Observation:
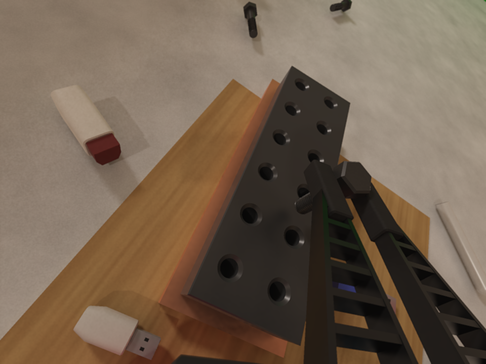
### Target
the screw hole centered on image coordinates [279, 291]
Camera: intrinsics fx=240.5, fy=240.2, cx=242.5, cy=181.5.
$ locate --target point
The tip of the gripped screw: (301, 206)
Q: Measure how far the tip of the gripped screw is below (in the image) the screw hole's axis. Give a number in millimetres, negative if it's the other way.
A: -33
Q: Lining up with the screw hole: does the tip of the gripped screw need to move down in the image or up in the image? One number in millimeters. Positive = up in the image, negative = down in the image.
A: -33
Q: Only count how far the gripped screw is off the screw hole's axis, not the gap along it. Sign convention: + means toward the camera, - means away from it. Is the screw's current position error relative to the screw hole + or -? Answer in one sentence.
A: The error is -.
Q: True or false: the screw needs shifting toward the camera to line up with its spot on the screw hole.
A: True
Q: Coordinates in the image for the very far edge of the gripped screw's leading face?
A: (307, 205)
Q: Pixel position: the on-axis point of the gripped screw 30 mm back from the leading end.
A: (345, 183)
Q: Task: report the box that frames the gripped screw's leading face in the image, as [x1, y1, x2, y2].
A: [294, 199, 308, 214]
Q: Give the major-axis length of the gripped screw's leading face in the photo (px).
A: 16 px
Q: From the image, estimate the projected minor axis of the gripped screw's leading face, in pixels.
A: 13 px
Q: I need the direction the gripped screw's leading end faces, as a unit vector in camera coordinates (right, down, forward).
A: [-0.34, 0.39, 0.86]
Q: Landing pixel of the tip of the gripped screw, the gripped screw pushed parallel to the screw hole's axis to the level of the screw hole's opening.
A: (292, 211)
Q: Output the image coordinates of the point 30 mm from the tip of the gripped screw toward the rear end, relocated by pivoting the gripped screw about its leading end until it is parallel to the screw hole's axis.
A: (345, 183)
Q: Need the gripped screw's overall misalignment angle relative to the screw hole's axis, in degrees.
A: 0°
